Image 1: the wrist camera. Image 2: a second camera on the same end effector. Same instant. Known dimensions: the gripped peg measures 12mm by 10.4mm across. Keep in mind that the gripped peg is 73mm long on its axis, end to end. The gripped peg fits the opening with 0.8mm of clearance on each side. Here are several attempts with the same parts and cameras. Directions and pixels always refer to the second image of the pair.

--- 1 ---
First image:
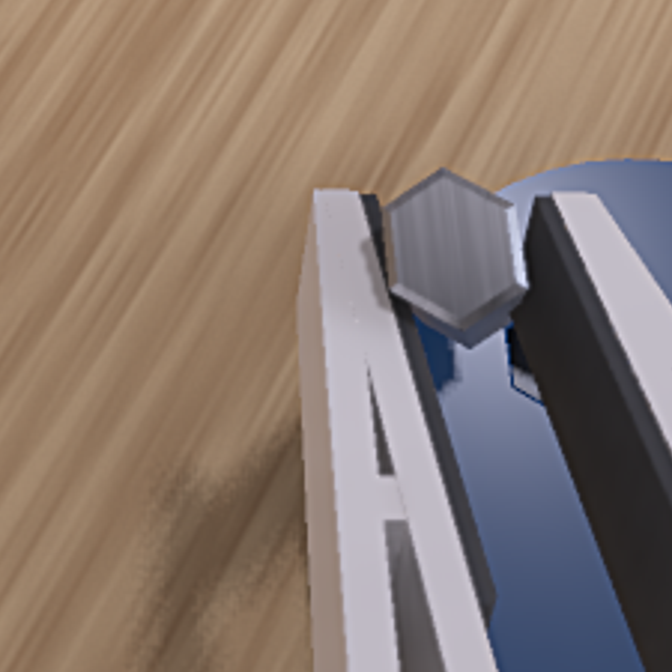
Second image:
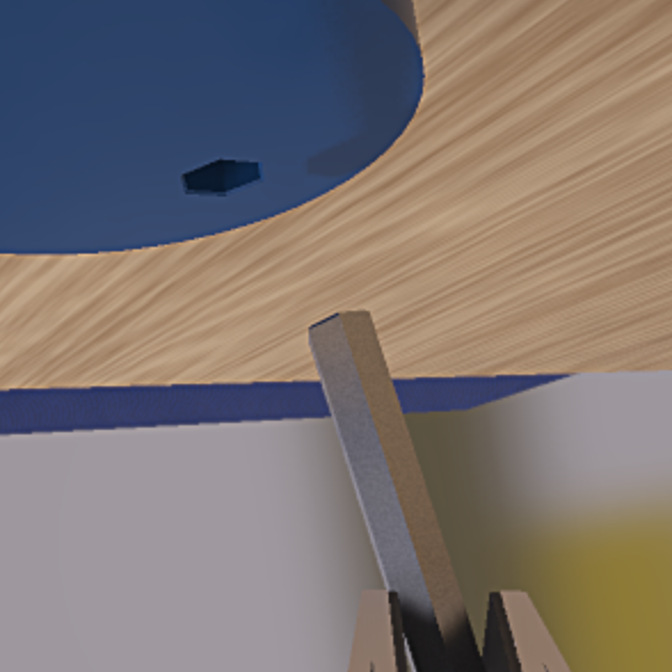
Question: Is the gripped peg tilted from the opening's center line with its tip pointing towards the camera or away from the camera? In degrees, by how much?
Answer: away, 4 deg
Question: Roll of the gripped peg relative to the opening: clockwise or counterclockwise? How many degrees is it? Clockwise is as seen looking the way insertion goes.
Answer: 0 deg
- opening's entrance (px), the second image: (223, 178)
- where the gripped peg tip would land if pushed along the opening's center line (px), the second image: (313, 176)
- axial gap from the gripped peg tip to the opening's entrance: 24.7 mm

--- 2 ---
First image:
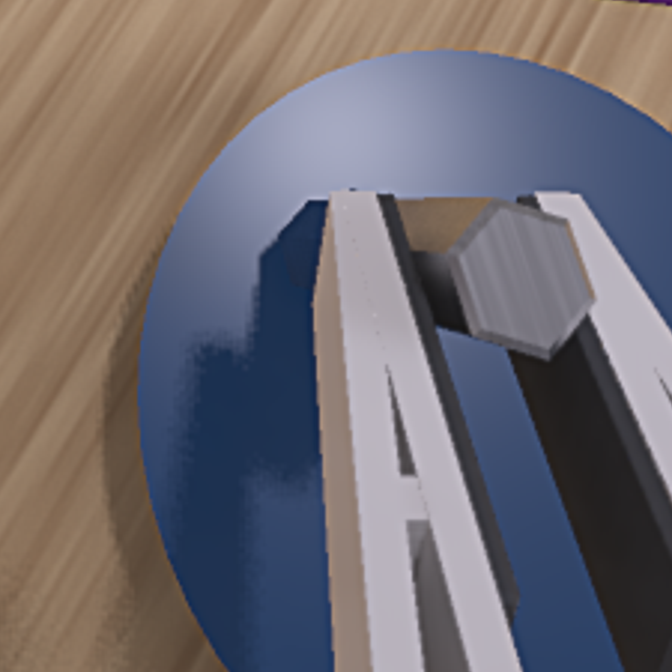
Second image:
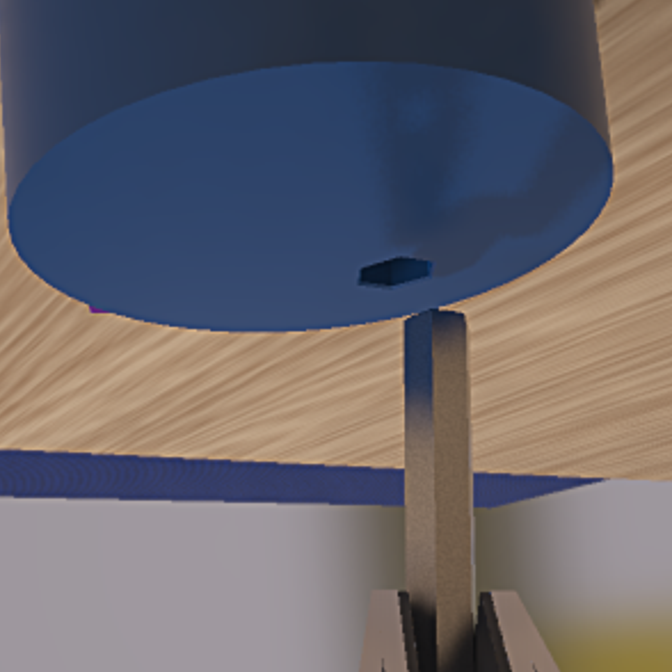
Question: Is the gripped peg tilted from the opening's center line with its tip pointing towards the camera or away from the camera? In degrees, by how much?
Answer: away, 6 deg
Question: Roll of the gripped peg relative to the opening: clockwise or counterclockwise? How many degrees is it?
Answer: counterclockwise, 15 deg
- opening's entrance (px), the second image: (396, 273)
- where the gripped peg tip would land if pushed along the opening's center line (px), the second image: (431, 269)
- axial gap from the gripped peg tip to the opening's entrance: 9.2 mm

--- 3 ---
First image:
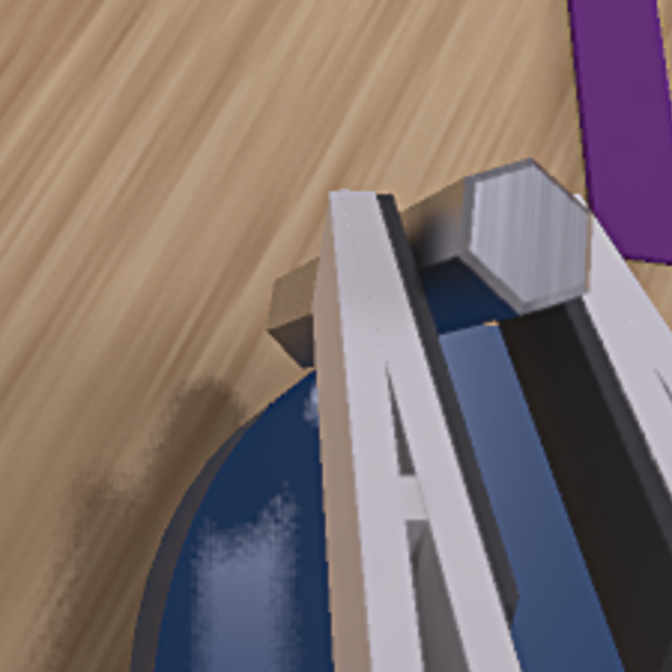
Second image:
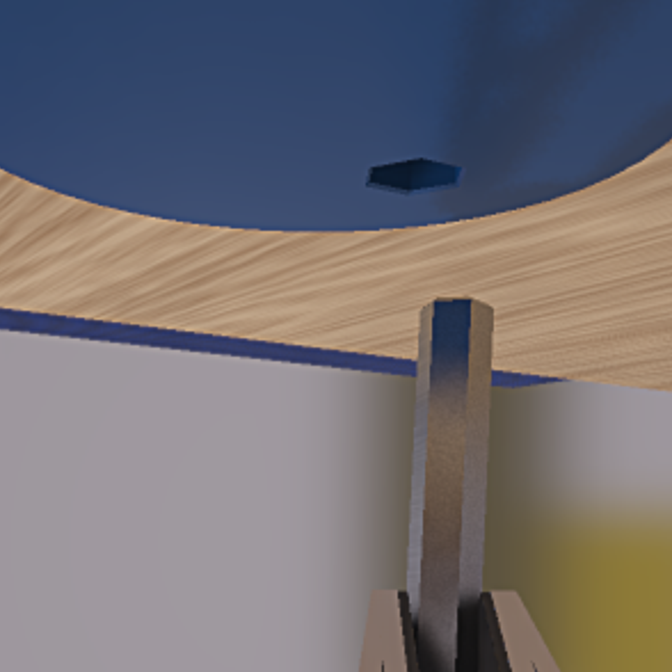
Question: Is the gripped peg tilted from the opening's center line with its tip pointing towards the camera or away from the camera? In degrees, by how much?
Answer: away, 5 deg
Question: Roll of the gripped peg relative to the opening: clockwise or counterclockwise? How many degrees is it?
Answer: clockwise, 14 deg
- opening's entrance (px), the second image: (414, 177)
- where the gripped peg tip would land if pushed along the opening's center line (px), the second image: (457, 231)
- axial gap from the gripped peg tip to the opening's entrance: 11.9 mm

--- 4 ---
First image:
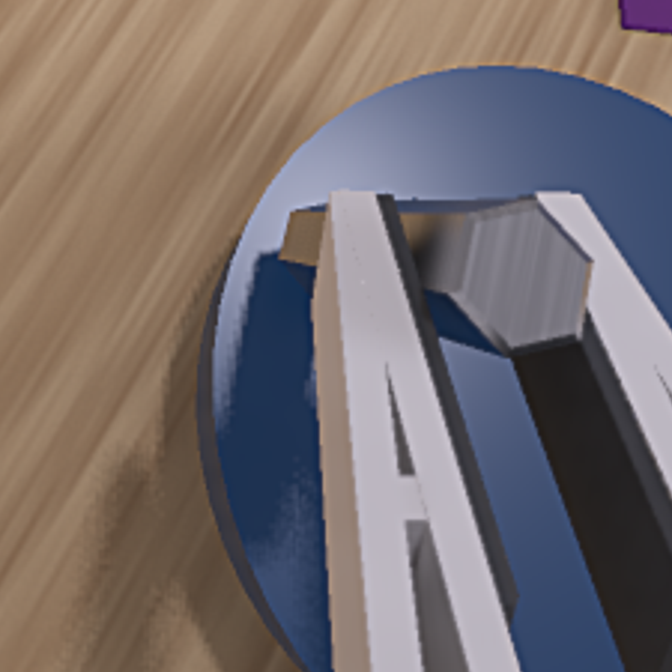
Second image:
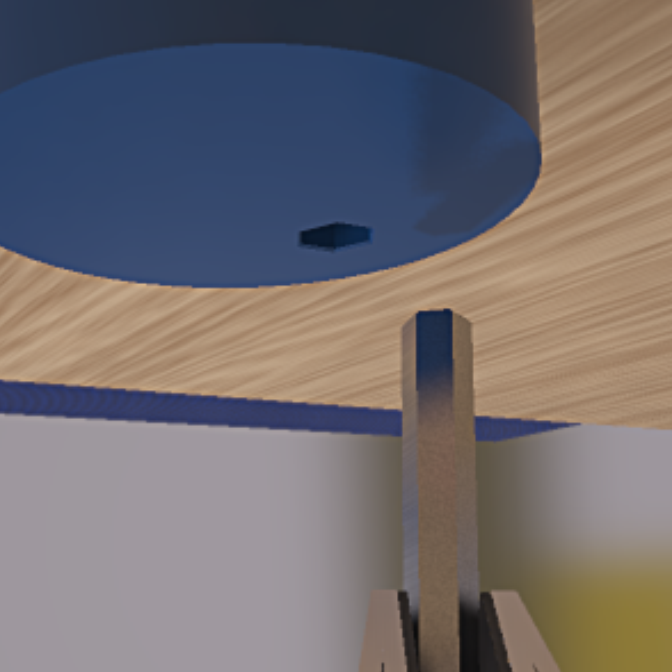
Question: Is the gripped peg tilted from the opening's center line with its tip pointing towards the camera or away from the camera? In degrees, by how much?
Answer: away, 10 deg
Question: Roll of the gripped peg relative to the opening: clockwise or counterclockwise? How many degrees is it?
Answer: clockwise, 18 deg
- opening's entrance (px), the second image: (335, 238)
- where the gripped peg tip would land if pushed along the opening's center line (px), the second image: (431, 230)
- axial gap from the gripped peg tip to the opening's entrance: 15.7 mm

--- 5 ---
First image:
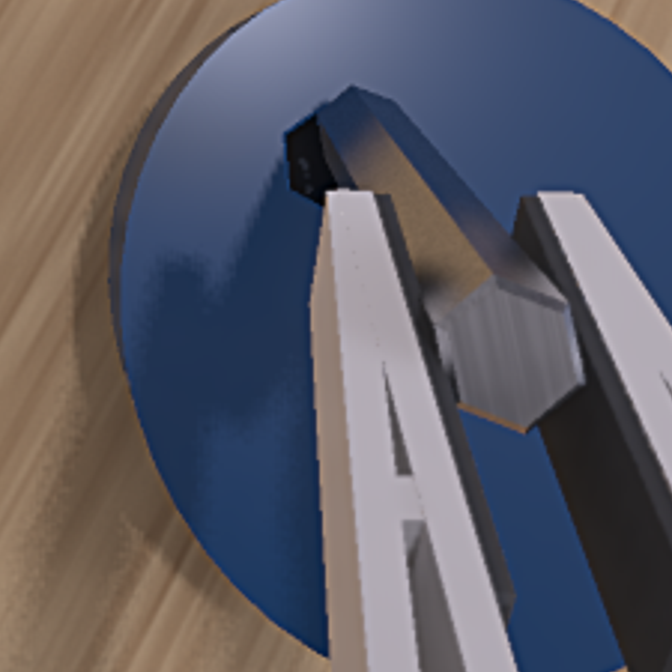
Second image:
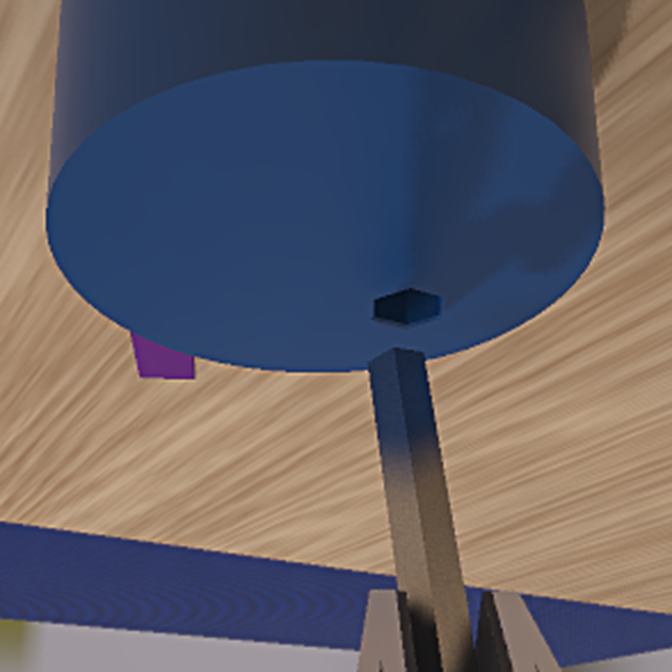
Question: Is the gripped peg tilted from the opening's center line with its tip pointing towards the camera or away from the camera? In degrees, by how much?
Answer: away, 12 deg
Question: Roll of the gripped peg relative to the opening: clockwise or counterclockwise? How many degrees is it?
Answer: counterclockwise, 8 deg
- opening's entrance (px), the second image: (408, 309)
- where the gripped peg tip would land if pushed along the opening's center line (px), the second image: (395, 319)
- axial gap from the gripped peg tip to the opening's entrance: 9.1 mm

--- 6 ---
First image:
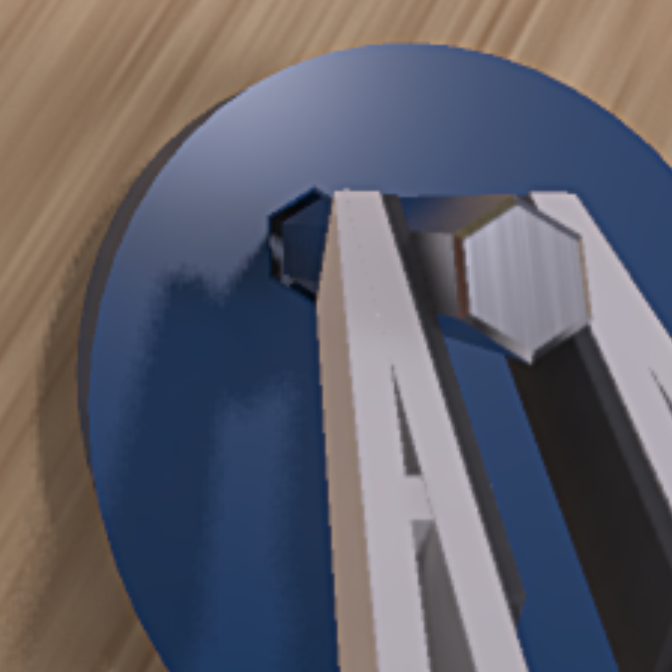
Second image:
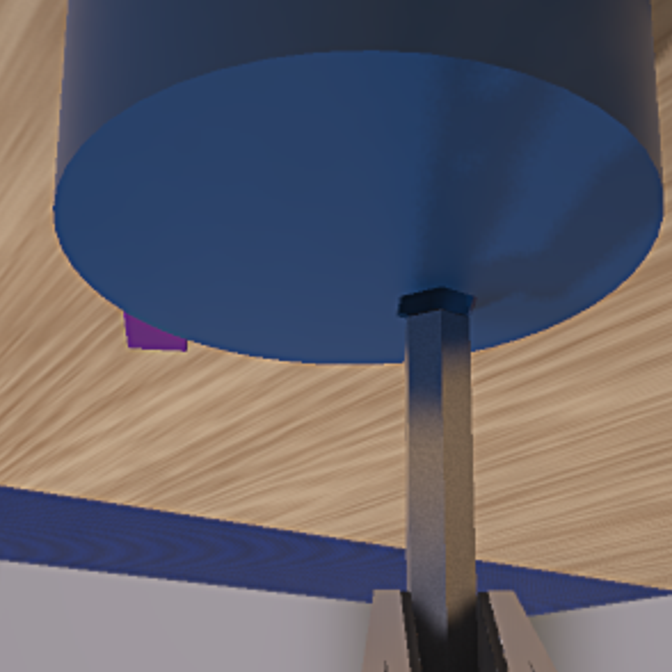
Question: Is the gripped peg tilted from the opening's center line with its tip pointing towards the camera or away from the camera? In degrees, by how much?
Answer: 0 deg
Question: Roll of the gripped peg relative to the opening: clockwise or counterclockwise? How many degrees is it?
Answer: 0 deg
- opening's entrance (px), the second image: (436, 306)
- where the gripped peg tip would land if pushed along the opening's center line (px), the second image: (436, 306)
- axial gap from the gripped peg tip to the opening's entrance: 2.7 mm
